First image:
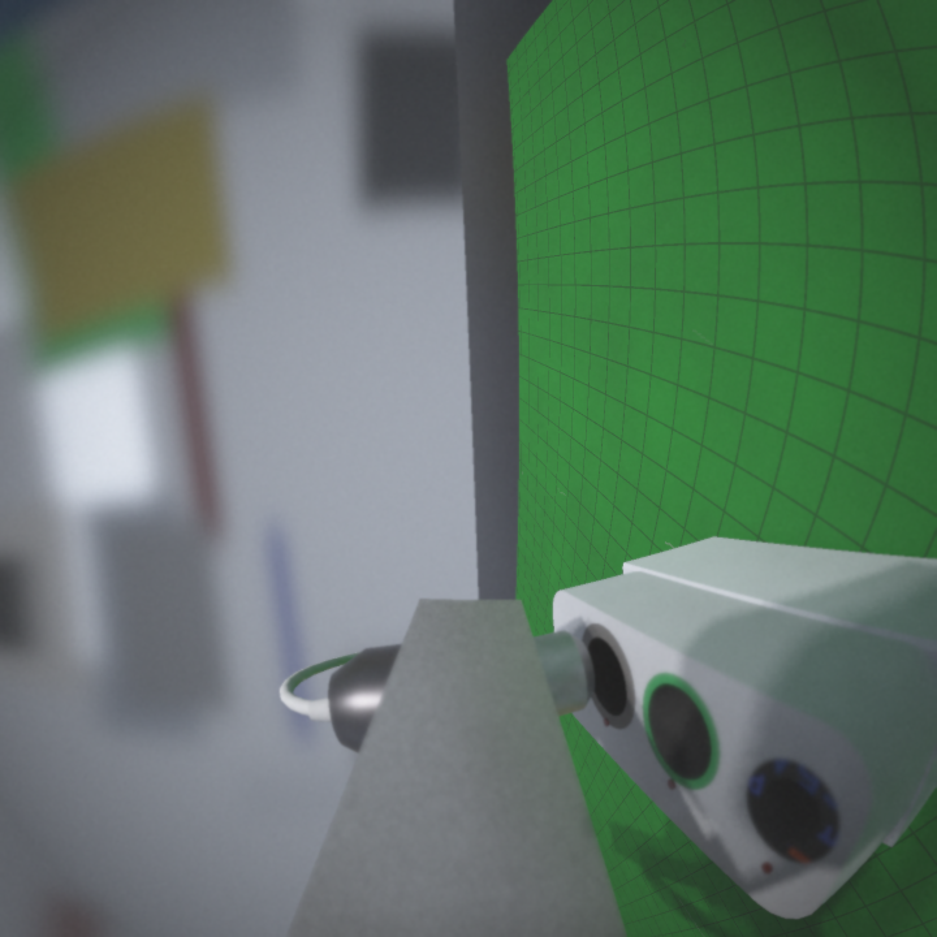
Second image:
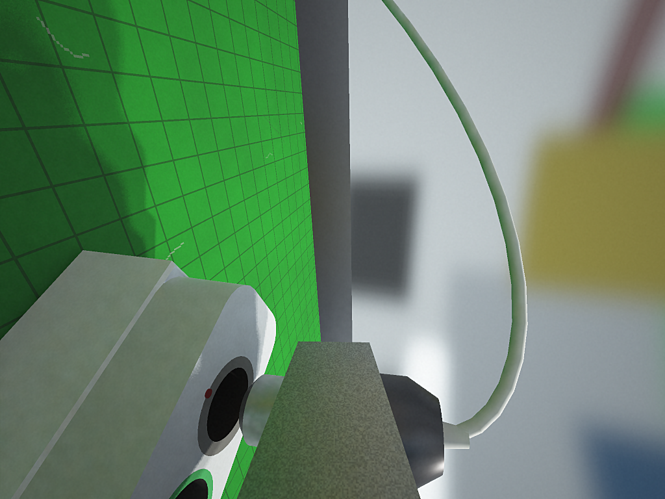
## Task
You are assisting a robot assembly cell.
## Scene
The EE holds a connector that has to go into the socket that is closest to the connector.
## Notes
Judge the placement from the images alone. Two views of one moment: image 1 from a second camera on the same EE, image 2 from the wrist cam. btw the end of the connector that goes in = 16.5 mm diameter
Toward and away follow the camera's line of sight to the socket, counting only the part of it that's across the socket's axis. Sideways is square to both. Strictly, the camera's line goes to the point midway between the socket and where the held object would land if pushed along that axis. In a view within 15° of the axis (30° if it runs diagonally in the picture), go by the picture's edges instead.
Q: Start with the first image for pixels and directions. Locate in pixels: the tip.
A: [583, 666]
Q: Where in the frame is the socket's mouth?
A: [605, 676]
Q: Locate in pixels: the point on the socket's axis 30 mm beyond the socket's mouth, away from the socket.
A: [457, 716]
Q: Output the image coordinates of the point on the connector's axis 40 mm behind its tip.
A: [378, 705]
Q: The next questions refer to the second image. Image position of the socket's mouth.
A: [229, 402]
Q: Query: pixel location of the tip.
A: [250, 406]
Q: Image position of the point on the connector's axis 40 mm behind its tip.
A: [405, 429]
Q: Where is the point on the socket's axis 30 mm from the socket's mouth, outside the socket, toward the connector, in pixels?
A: [341, 432]
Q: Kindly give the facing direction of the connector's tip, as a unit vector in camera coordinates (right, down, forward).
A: [-0.97, -0.01, 0.23]
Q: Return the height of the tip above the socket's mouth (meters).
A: 0.0044 m
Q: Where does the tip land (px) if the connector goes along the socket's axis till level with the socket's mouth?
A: [236, 403]
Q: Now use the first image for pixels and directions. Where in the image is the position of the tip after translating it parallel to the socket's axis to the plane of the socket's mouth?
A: [603, 660]
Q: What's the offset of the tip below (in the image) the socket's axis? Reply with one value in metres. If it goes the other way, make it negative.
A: -0.0033
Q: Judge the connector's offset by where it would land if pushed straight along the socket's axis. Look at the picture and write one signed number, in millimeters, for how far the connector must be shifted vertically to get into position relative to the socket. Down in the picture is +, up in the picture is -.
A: +3.3 mm
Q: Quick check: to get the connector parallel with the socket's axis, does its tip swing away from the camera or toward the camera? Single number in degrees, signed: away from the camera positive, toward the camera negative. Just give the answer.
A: 5
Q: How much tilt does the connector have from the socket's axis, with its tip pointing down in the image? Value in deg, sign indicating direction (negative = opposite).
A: 2
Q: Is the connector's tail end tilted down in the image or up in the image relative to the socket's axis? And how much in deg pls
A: up, 2°
